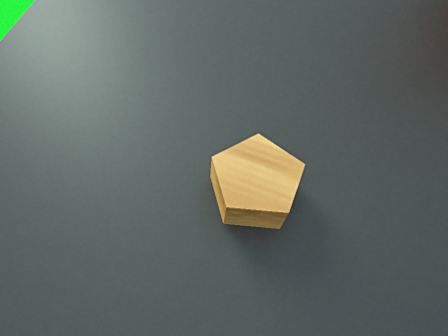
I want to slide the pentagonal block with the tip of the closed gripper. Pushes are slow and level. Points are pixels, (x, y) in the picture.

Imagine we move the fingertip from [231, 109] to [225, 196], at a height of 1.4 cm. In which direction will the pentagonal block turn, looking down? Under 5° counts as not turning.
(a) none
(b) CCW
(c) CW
b
